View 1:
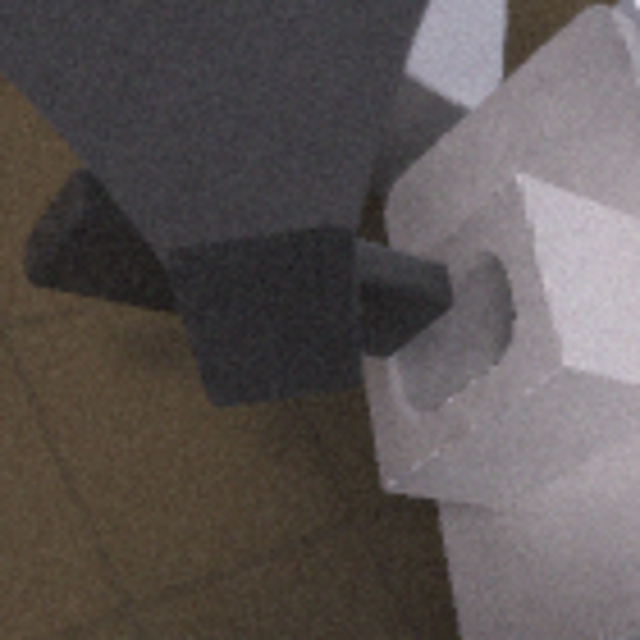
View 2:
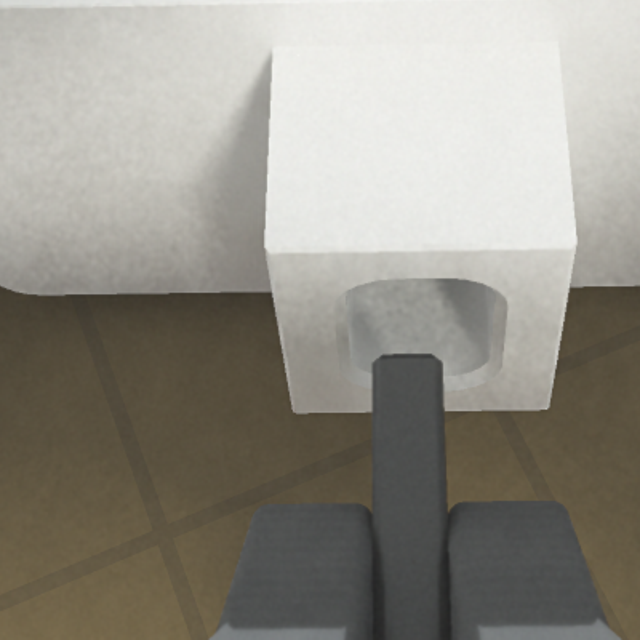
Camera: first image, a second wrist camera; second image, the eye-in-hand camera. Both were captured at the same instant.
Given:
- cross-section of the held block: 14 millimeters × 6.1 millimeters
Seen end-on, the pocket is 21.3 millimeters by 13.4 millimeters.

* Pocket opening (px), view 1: (447, 336)
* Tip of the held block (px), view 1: (419, 313)
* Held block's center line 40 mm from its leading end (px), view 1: (105, 238)
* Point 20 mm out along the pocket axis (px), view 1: (307, 302)
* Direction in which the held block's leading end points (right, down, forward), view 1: [0.79, 0.11, 0.61]
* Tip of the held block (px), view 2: (407, 383)
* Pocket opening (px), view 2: (420, 339)
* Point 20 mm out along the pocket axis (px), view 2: (425, 555)
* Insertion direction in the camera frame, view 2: [0.00, -0.81, 0.58]
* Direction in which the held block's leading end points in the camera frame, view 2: [0.00, -0.81, 0.58]
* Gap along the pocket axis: 5 mm
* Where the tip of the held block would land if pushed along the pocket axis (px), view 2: (406, 333)
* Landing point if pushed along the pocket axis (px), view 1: (451, 322)
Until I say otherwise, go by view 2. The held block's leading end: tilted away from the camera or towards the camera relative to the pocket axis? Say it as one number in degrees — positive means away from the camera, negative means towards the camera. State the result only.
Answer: 0
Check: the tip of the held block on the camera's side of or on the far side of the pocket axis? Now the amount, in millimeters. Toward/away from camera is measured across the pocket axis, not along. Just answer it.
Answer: Camera's side, 1 mm
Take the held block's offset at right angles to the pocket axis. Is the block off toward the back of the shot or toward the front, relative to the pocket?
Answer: Toward the front
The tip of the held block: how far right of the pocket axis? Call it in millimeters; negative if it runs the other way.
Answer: -1
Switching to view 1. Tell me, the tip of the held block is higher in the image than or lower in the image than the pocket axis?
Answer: Higher
